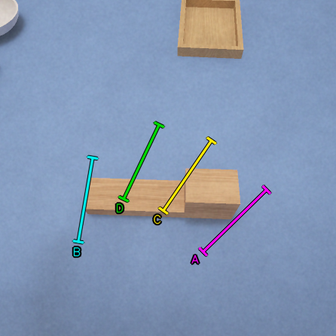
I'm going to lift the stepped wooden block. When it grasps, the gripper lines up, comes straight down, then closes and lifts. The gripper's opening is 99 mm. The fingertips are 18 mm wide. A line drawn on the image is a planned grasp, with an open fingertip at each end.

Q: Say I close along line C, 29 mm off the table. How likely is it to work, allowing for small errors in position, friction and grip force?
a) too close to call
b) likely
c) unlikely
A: c
